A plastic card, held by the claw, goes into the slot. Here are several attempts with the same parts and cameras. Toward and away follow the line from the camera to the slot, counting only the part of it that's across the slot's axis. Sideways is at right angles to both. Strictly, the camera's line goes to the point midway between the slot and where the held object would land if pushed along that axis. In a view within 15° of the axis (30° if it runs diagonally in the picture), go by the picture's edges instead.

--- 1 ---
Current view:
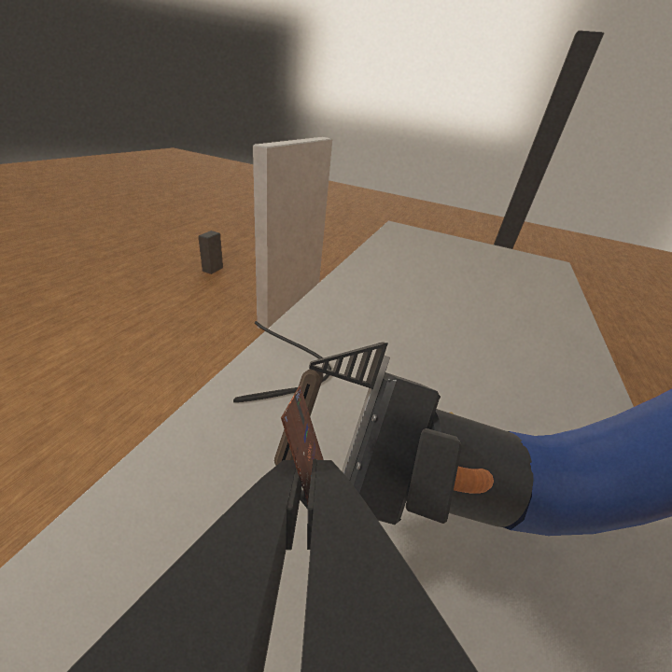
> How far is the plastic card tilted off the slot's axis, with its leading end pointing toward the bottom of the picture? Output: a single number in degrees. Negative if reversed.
-1
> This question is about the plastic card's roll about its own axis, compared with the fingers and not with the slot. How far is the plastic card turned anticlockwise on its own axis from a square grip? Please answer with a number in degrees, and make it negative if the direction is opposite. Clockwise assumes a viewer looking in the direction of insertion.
18
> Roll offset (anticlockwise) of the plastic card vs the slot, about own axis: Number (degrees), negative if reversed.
36
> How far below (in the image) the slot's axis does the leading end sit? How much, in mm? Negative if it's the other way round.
-1.4
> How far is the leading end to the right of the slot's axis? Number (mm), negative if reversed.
13.1
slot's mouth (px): (295, 423)
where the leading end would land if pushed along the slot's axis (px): (315, 421)

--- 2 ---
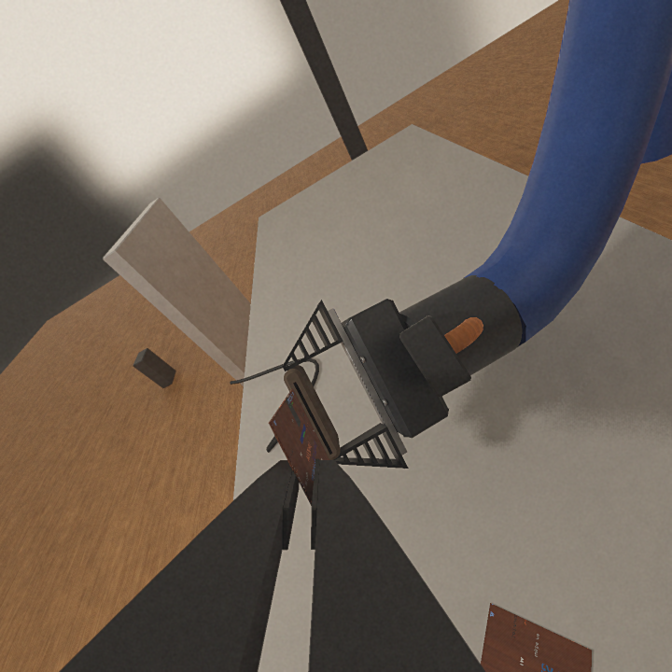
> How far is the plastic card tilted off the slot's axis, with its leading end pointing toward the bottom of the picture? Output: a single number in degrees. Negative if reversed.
0
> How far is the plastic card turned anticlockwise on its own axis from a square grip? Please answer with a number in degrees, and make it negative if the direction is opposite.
28
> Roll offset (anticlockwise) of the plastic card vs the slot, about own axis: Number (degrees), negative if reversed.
0
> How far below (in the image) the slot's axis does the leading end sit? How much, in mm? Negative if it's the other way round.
0.3
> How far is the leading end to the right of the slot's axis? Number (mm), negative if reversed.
0.5
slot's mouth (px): (313, 418)
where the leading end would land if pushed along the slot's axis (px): (313, 418)

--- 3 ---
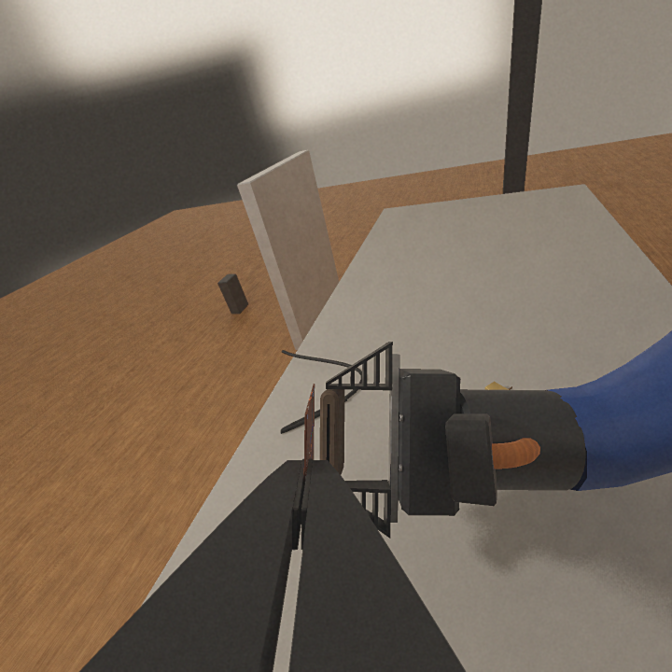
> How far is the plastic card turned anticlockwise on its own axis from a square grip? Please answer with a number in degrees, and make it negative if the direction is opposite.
0
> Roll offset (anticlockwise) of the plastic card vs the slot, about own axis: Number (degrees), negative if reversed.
0
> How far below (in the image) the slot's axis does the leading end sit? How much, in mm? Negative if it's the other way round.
-17.8
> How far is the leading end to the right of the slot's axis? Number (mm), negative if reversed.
-4.7
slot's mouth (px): (328, 444)
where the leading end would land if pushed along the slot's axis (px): (321, 418)

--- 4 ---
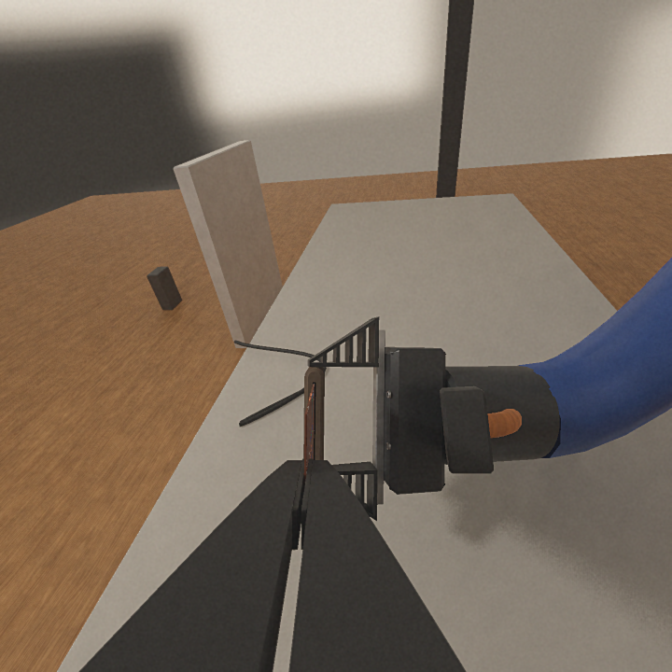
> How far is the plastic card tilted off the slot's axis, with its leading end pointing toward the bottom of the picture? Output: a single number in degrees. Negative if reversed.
0
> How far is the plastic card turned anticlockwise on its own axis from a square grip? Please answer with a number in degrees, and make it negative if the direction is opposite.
0
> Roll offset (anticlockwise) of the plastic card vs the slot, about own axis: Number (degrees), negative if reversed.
0
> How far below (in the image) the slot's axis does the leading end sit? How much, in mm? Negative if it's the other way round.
-0.4
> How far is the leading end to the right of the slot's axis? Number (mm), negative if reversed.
0.0
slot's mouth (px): (313, 425)
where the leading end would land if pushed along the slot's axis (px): (313, 425)

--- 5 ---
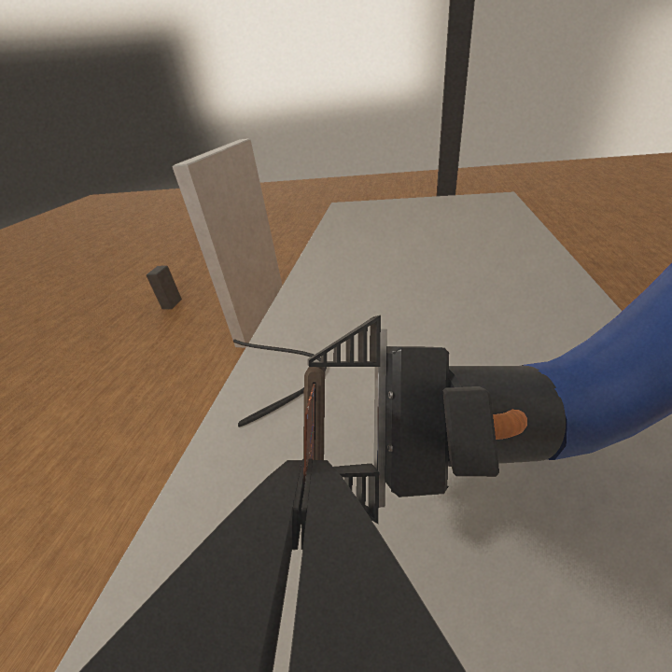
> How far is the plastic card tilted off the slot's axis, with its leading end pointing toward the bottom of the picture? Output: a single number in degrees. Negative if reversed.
0
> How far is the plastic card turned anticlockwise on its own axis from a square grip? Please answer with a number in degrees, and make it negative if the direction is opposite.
0
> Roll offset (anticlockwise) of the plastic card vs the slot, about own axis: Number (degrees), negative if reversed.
0
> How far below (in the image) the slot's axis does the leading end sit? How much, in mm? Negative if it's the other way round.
0.0
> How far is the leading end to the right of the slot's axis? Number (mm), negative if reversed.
0.0
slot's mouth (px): (313, 427)
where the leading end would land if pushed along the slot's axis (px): (313, 427)

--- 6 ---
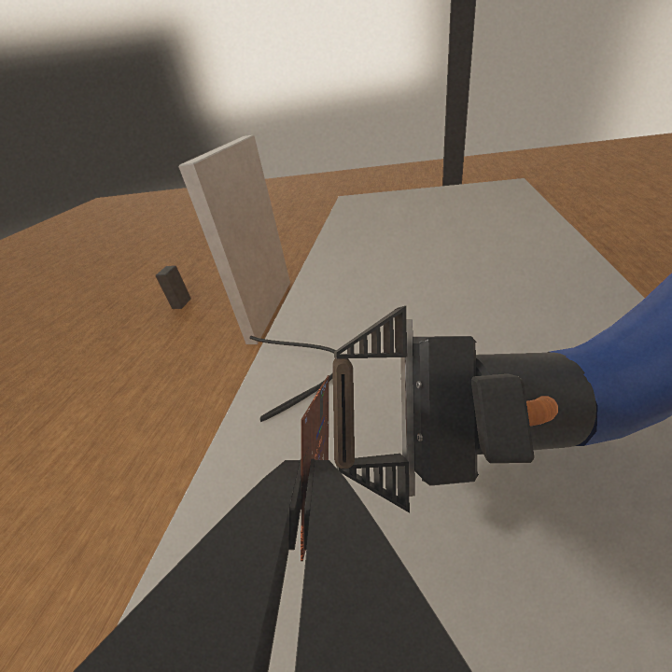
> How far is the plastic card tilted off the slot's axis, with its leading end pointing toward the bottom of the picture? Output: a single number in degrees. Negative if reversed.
-4
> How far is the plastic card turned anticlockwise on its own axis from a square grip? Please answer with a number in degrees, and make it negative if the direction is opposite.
0
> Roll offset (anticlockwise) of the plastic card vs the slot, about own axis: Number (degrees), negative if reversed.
-2
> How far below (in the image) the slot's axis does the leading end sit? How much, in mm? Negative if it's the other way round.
-0.9
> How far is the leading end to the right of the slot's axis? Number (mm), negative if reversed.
-9.7
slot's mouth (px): (343, 418)
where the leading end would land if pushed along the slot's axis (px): (328, 416)

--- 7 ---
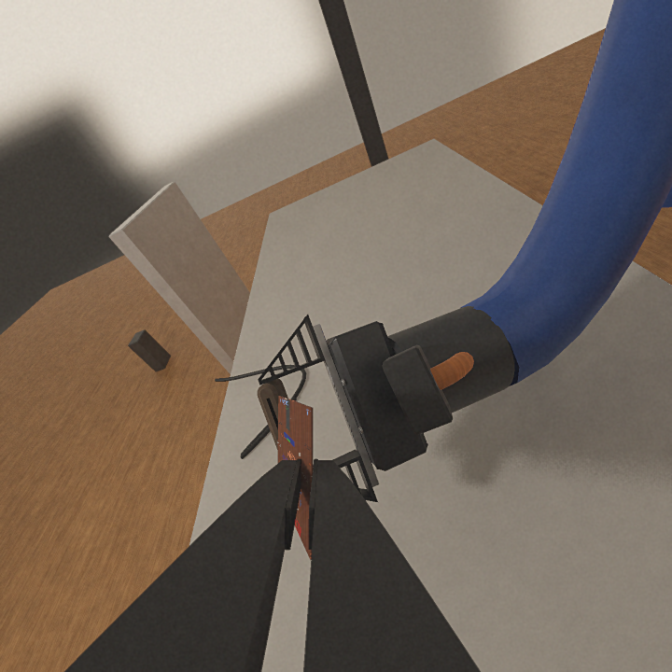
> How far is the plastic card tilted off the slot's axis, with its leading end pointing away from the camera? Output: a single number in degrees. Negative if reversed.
12
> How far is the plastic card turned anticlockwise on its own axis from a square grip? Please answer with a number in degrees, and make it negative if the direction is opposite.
1
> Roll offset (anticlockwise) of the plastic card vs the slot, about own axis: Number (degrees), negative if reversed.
-21
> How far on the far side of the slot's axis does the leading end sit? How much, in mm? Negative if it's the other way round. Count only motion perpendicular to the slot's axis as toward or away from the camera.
-1.9
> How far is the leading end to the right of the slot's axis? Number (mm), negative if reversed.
-1.8
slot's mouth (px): (282, 438)
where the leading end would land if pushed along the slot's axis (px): (281, 434)

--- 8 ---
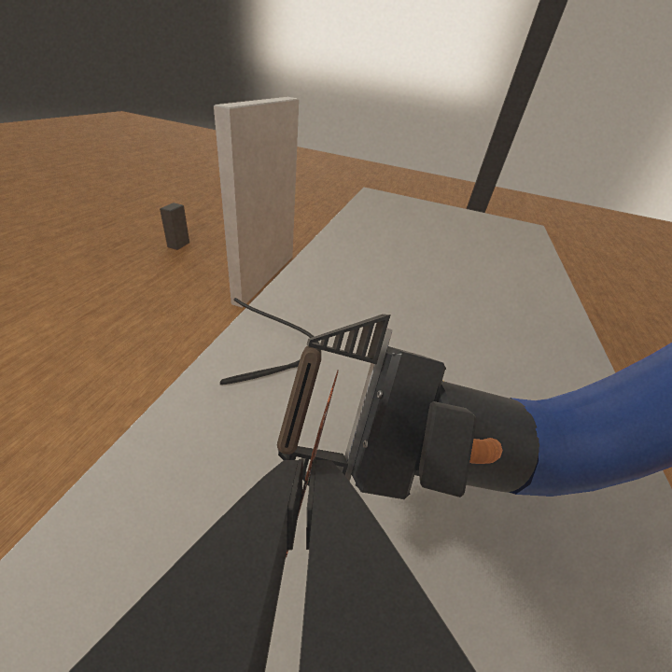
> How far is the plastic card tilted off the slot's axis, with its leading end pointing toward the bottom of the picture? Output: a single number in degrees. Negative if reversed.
-5
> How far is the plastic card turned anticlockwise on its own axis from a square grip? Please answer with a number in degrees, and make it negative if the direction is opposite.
-14
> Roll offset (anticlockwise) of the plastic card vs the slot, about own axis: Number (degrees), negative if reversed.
1
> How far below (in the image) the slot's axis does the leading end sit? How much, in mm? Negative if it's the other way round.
2.5
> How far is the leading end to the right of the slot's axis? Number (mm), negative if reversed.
18.1
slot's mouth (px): (297, 405)
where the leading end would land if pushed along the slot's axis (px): (326, 409)
